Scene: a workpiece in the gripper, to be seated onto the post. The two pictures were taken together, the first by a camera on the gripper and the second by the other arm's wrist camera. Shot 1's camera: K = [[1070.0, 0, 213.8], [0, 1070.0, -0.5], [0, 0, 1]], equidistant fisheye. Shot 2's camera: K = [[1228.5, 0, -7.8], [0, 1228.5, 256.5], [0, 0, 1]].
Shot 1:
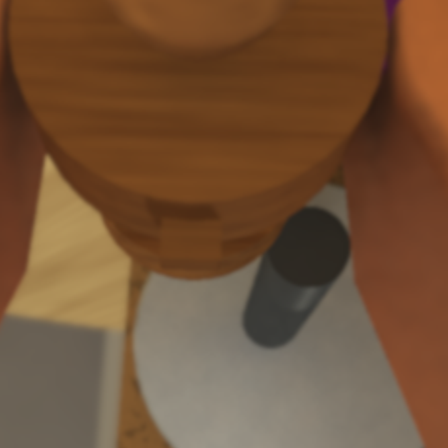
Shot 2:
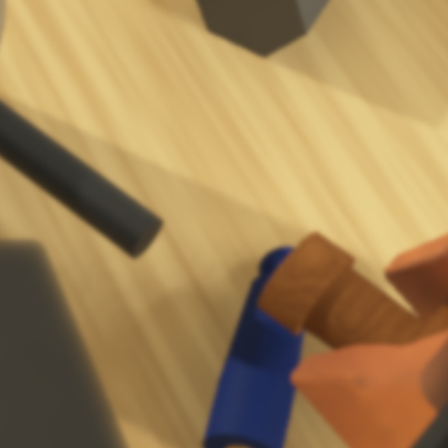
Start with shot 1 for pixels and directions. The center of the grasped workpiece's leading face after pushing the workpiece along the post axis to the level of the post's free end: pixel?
(192, 239)
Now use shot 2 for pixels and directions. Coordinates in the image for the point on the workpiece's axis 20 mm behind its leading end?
(369, 328)
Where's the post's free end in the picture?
(147, 239)
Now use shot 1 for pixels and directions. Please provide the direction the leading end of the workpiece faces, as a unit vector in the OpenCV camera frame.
[-0.02, 0.43, 0.90]
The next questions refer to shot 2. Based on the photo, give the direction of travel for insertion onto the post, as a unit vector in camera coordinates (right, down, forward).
[-0.74, -0.59, 0.34]
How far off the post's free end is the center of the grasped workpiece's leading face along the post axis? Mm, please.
25.0 mm
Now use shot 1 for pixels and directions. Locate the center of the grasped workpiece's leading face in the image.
(194, 184)
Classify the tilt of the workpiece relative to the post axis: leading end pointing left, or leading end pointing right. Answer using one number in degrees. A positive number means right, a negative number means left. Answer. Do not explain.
0
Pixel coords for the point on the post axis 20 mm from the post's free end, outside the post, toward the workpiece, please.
(330, 205)
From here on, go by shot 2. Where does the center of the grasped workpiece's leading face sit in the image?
(286, 268)
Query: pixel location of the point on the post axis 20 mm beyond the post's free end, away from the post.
(225, 297)
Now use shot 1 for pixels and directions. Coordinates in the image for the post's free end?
(309, 246)
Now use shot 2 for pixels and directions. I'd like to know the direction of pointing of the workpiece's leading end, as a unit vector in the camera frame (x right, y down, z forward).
[-0.74, -0.59, 0.34]
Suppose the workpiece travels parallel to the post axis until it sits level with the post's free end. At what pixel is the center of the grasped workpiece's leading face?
(189, 198)
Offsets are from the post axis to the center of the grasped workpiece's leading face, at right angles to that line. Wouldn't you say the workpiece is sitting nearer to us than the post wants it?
No
